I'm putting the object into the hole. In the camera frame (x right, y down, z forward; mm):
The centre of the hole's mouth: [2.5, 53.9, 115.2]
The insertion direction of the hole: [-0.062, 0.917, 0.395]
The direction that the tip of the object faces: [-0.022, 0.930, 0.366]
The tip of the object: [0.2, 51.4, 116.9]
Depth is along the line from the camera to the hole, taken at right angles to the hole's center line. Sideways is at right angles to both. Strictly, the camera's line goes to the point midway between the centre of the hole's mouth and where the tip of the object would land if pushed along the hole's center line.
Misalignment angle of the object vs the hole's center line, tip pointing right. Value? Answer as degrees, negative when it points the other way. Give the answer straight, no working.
2
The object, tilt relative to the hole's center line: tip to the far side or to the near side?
near side
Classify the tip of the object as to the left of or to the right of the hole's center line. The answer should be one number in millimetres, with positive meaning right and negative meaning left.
-2.6
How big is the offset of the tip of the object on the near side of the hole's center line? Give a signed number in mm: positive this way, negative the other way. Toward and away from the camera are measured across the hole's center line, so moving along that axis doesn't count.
-2.3
